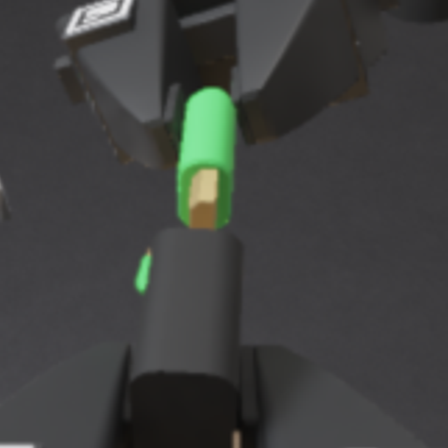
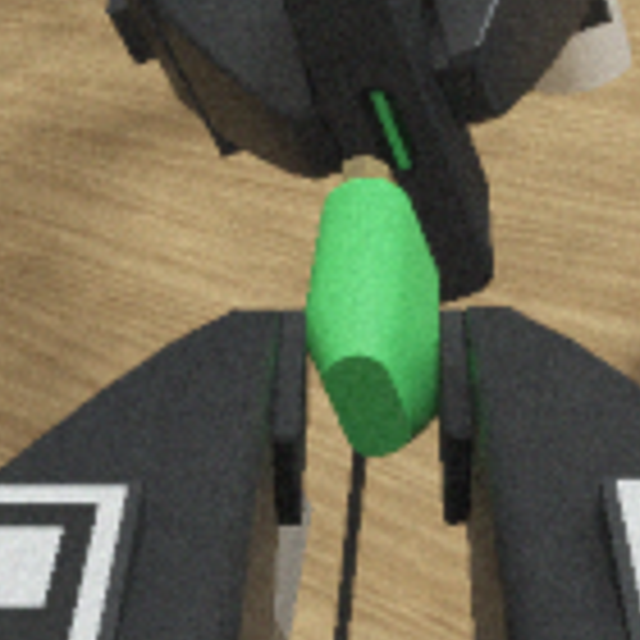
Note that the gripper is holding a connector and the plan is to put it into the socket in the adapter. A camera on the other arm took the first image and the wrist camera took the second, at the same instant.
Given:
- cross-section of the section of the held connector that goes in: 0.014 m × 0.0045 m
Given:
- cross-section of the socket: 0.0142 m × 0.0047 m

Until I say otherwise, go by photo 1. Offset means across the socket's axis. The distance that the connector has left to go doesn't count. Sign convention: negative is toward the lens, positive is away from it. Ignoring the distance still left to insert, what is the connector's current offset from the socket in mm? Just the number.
-1.6
